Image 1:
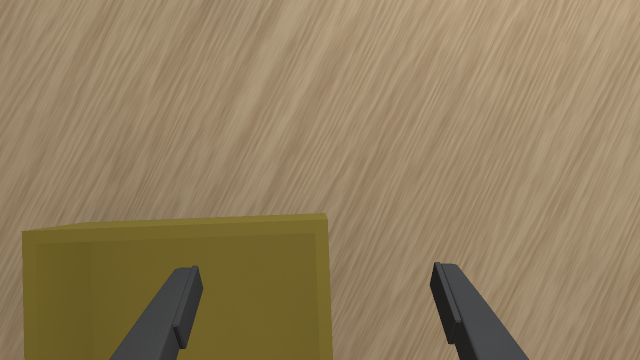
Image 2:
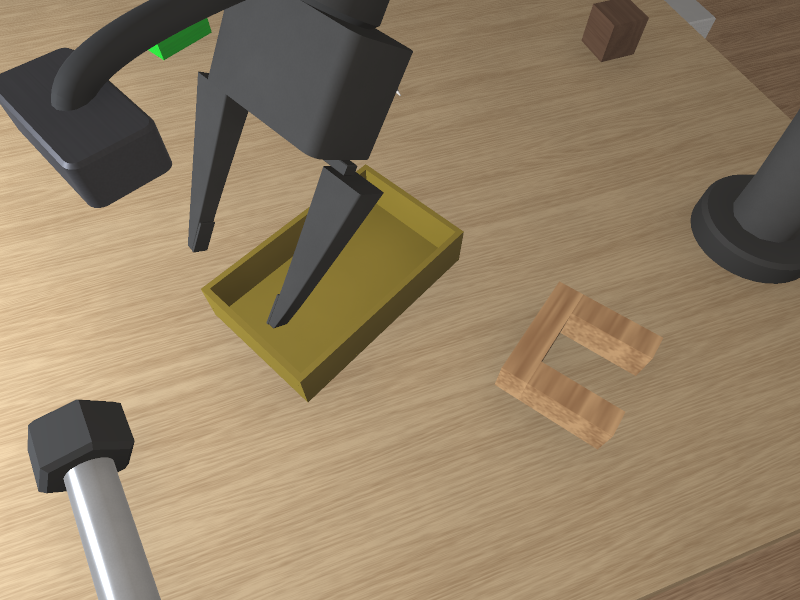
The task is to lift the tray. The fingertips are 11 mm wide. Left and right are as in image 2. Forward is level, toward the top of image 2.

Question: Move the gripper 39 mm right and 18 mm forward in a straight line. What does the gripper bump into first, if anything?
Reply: Nothing
